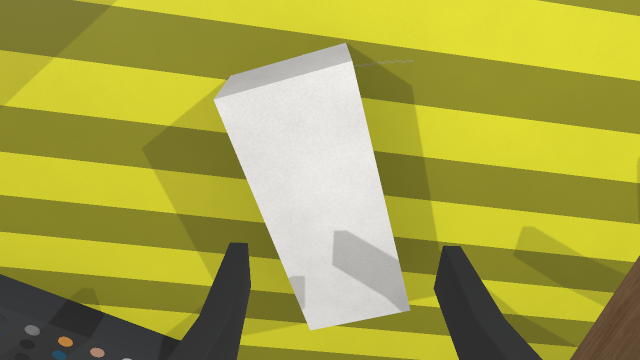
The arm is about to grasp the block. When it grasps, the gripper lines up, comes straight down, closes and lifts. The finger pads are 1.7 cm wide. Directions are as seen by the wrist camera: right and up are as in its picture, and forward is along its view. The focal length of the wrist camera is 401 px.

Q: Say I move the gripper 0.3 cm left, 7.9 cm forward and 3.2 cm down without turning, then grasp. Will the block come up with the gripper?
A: No.

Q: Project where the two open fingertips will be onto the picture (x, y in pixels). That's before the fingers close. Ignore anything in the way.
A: (271, 297) and (383, 298)

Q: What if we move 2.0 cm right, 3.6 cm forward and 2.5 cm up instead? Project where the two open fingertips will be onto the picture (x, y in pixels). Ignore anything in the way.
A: (318, 178) and (462, 181)

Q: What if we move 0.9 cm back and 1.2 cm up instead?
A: (244, 226) and (447, 230)

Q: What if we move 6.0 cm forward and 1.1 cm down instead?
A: (273, 261) and (397, 263)

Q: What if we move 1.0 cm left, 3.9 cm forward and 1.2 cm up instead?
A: (240, 213) and (382, 216)

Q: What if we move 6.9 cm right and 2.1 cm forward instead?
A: (461, 252) and (618, 254)

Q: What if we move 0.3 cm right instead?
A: (259, 265) and (447, 268)

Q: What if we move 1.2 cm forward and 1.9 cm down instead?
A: (256, 318) and (427, 319)
